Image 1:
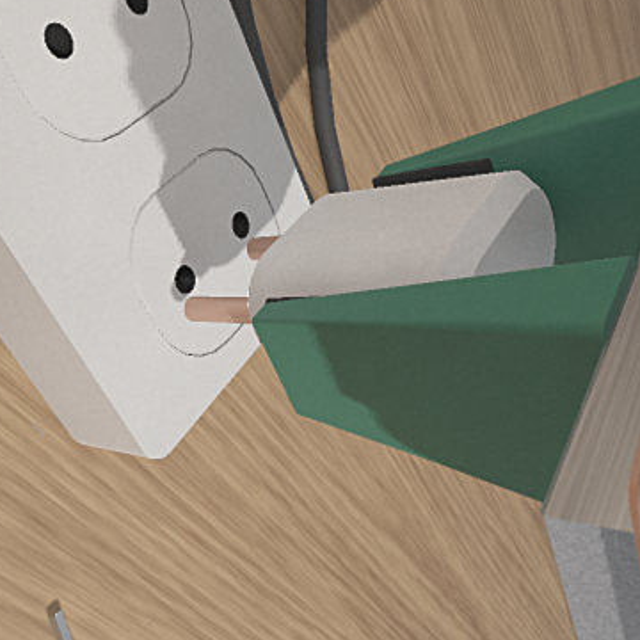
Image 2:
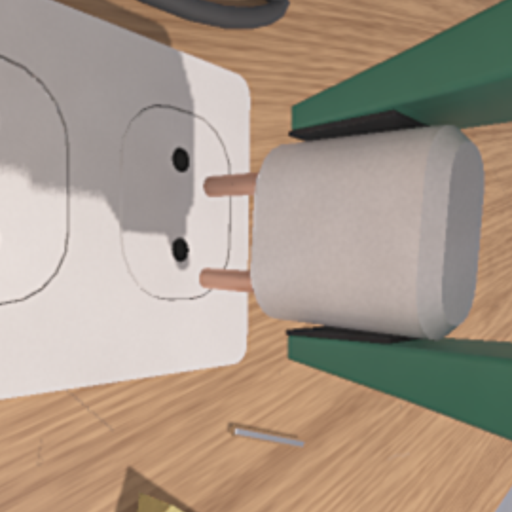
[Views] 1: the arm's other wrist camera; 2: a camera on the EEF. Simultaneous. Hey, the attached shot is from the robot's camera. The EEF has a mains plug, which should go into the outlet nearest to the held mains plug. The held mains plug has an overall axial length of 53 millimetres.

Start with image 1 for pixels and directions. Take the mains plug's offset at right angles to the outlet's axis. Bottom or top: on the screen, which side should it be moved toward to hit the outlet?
top
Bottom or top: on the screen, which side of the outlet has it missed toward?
bottom
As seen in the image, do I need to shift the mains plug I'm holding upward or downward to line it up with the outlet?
upward
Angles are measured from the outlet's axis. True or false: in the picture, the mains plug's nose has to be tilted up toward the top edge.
False
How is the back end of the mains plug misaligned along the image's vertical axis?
Tilted down
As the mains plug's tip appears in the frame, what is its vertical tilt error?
Tip tilted up
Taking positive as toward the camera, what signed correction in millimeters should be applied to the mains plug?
-4.0 mm
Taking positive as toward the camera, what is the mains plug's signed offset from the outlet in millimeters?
+4.0 mm
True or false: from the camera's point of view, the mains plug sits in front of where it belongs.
True
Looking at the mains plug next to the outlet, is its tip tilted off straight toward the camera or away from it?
Its tip is tilted off away from the camera.
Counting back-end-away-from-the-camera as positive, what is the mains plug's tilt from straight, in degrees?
-3 degrees
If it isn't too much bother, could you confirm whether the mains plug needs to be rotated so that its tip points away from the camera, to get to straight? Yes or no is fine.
No
